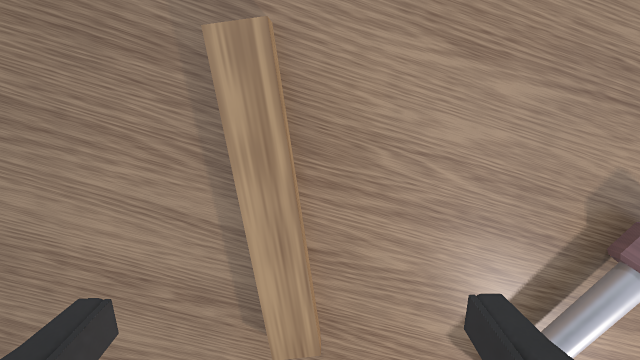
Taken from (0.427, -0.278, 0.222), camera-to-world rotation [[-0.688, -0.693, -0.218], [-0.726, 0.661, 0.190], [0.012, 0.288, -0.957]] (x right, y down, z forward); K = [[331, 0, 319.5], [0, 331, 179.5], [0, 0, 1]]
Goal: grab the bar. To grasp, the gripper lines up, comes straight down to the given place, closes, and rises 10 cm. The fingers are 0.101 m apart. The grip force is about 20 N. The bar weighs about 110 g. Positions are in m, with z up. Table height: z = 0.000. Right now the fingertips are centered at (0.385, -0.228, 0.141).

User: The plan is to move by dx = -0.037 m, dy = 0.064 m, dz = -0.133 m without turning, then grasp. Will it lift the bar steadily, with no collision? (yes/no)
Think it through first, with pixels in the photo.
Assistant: Open fingertips: (208, 273) and (346, 271)
Their height above the table: 0.008 m
Way in: clear.
The fingers overlap it by 0.014 m from their tips.
Width at the pads: 0.037 m
Once gripped, the pads press on it about 5° from head-on.
Weight: about 110 g
Center of mass: (272, 209), 0.051 m horizontally from the middle of where it's gripped
The pads can hold that.
Answer: yes

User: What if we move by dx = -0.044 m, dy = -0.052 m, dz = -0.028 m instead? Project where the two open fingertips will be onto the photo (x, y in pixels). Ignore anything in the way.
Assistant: (344, 254) and (615, 251)

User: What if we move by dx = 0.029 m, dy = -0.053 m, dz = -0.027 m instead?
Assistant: (191, 104) and (507, 102)

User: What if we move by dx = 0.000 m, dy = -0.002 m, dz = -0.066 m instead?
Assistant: (198, 219) and (409, 217)

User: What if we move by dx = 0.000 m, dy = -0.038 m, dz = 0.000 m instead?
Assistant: (203, 231) and (580, 227)

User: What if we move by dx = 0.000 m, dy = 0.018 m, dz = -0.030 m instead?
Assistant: (133, 288) and (394, 285)

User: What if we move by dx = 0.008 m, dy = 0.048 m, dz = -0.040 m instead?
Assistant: (86, 305) and (324, 302)
